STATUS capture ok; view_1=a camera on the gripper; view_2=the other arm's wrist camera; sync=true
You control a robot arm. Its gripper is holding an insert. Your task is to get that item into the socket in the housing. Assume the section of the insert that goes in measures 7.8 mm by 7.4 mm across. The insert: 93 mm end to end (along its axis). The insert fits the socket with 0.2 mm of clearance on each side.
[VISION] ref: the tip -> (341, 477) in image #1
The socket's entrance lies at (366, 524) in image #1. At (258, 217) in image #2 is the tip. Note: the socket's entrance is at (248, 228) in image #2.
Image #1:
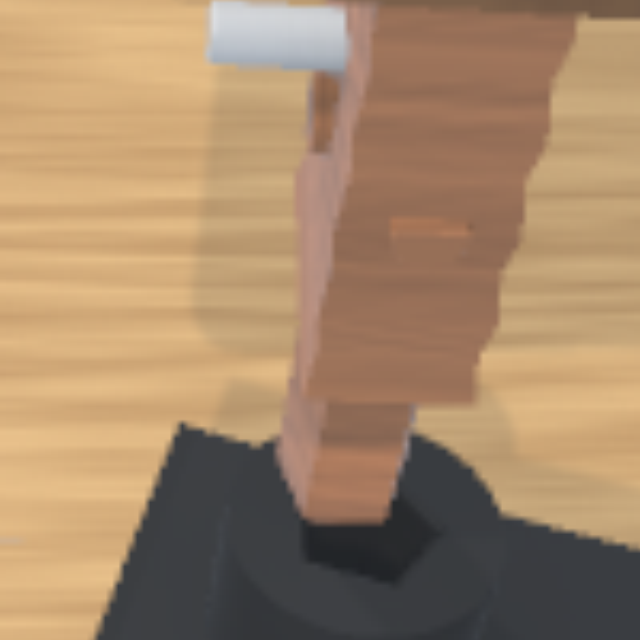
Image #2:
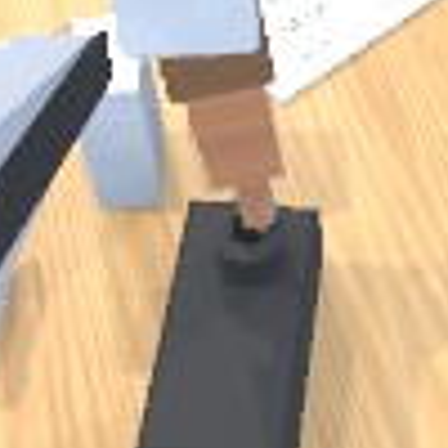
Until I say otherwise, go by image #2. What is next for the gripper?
Tilt the insert's top 5° right, pivoting on its tip. Turn it 16° clockwise, as seen from its top. Shift the insert 2.4 mm left and 1.7 mm toward the camera. Then slide it straight in.
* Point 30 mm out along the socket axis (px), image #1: (454, 175)
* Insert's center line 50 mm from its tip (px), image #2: (218, 64)
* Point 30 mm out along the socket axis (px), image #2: (238, 145)
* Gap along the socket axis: 1.4 mm
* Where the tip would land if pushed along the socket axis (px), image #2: (259, 220)
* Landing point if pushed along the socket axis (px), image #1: (337, 491)
